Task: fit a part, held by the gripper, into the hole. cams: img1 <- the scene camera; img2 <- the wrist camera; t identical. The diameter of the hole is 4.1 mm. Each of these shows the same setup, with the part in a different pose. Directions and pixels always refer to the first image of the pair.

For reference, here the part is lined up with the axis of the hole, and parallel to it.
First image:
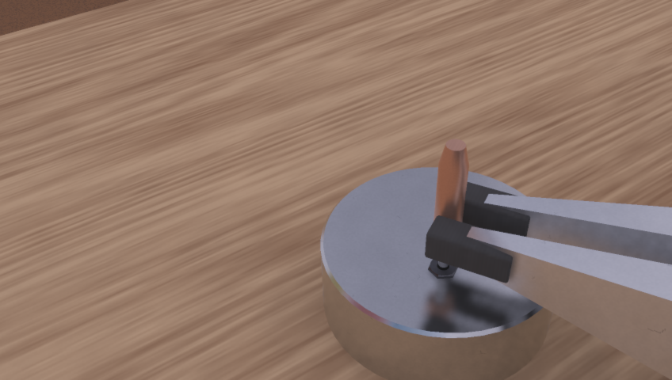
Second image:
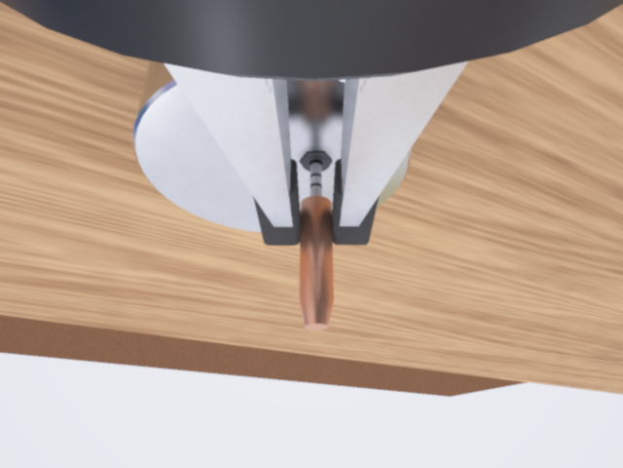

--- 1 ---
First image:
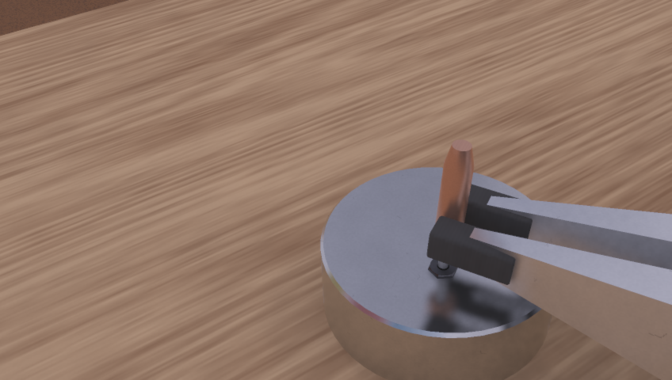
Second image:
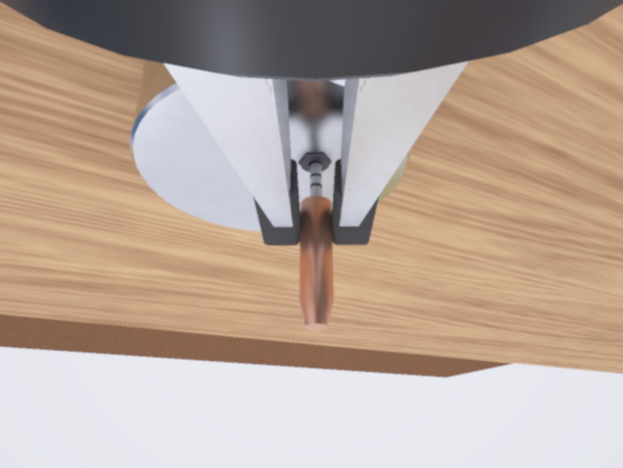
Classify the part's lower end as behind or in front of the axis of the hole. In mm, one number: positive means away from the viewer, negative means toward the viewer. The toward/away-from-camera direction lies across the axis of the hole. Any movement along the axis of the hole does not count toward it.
-0.3
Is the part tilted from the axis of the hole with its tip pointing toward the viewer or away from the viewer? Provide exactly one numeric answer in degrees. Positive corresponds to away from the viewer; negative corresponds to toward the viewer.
-1
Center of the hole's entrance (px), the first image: [443, 266]
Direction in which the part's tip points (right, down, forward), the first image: [-0.01, 0.77, 0.63]

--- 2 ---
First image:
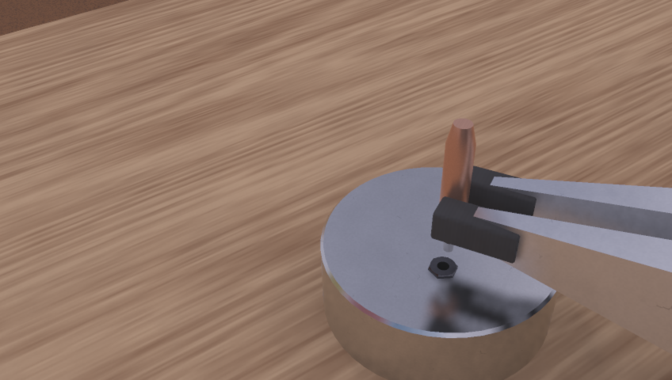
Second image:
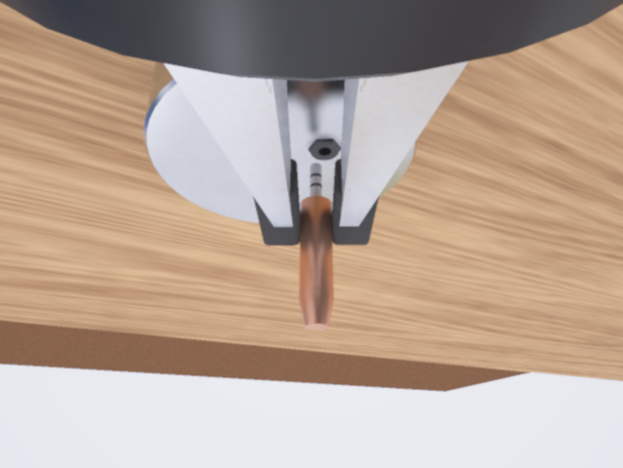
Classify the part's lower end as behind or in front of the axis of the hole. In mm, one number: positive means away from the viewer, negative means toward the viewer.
2.8
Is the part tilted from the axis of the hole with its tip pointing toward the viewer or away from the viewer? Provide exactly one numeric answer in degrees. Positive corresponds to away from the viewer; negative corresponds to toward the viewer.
-2
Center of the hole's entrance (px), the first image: [443, 266]
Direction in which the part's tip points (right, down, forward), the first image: [0.01, 0.79, 0.62]

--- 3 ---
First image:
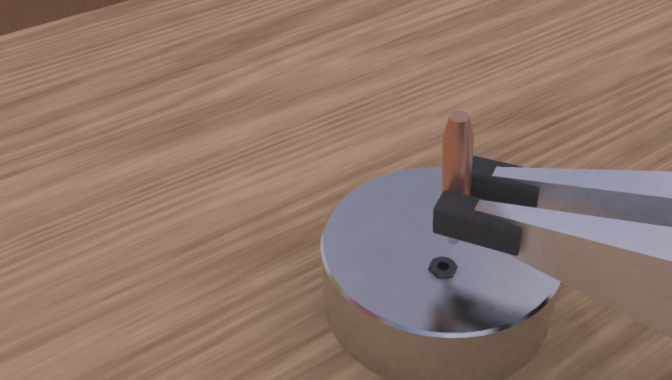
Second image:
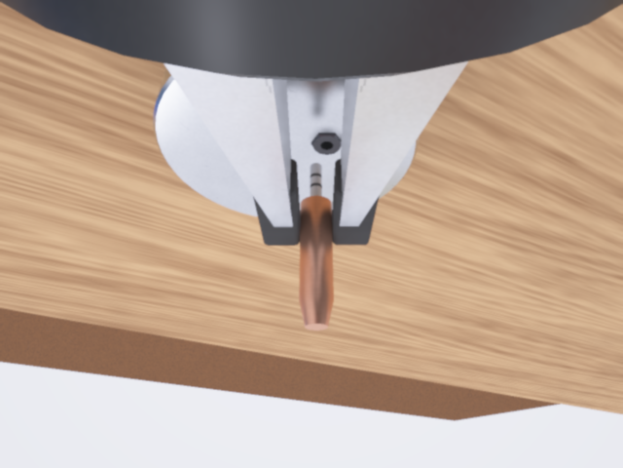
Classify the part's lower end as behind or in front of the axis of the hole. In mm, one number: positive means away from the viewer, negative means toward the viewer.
2.7
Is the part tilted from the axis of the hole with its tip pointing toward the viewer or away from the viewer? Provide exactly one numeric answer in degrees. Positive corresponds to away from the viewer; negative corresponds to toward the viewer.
1
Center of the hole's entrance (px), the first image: [443, 266]
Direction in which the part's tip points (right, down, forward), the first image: [0.08, 0.76, 0.64]
